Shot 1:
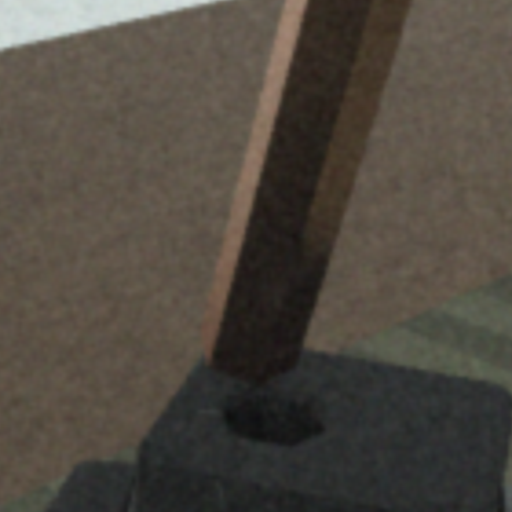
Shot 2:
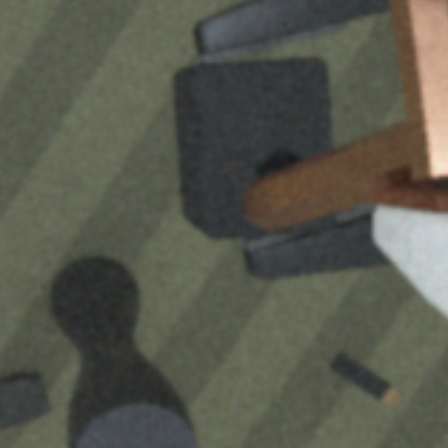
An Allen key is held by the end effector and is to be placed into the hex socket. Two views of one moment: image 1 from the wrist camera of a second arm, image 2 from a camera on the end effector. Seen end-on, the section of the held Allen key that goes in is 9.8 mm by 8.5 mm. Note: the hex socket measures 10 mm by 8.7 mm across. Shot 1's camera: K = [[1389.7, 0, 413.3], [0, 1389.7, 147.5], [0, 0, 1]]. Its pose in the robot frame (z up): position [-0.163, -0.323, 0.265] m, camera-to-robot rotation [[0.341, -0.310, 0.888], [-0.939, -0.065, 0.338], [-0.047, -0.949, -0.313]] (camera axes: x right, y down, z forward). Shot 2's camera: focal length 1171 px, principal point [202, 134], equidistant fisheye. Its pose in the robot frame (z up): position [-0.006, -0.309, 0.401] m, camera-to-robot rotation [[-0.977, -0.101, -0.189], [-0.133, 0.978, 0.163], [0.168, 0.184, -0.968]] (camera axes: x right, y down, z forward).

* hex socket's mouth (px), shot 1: [274, 414]
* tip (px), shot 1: [246, 353]
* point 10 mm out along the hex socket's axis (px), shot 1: [283, 317]
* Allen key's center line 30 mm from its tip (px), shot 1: [320, 98]
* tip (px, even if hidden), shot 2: [265, 204]
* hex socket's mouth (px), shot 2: [282, 178]
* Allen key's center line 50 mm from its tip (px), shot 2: [409, 153]
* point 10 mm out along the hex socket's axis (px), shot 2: [294, 182]
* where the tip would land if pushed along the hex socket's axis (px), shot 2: [261, 203]
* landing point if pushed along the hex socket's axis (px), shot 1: [244, 386]
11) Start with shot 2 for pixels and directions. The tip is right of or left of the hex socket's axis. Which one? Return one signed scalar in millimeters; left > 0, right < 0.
4
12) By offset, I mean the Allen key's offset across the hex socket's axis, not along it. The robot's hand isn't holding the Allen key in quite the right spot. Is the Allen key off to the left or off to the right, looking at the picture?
It's off to the left.
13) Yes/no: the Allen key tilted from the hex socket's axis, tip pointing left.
yes
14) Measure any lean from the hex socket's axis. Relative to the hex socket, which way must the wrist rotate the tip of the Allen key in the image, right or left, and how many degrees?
Right, 13 degrees
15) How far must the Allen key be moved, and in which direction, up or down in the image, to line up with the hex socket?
4 mm up
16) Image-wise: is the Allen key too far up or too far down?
Too far down
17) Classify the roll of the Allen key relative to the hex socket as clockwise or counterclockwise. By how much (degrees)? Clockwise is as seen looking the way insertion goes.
clockwise, 1°
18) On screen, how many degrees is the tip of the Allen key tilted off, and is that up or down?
13°, down
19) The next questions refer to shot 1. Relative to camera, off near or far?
Far
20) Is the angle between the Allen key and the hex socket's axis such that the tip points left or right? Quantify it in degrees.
left, 9°
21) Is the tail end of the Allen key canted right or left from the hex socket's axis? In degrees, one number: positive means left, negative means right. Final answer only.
-9
